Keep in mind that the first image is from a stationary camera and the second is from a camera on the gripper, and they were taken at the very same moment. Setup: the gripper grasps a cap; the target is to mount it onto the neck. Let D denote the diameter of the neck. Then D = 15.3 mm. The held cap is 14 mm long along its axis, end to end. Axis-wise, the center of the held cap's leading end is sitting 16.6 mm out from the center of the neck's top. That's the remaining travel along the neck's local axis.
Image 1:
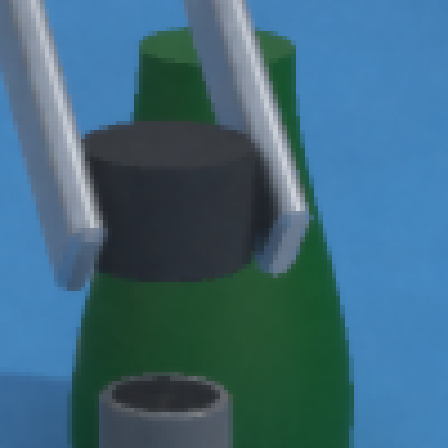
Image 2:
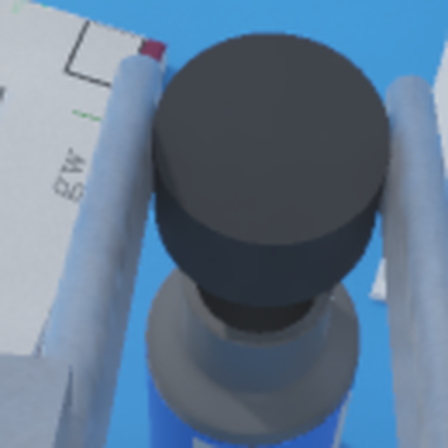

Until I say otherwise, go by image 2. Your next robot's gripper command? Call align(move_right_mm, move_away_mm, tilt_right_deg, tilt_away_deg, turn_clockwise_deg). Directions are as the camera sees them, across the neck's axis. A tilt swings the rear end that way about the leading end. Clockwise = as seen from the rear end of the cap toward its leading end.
align(0.0, 0.4, 0, 0, 0)
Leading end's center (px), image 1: (165, 257)
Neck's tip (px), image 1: (165, 394)
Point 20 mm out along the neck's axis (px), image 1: (167, 230)
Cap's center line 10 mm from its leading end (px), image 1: (166, 174)
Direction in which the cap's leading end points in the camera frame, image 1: [0.00, 0.97, 0.23]
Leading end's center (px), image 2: (265, 205)
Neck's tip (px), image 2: (258, 274)
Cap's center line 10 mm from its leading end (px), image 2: (270, 155)
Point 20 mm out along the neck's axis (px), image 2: (266, 185)
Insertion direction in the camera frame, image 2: [-0.05, 0.51, 0.86]
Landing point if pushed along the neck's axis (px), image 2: (258, 277)
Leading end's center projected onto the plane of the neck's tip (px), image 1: (164, 393)
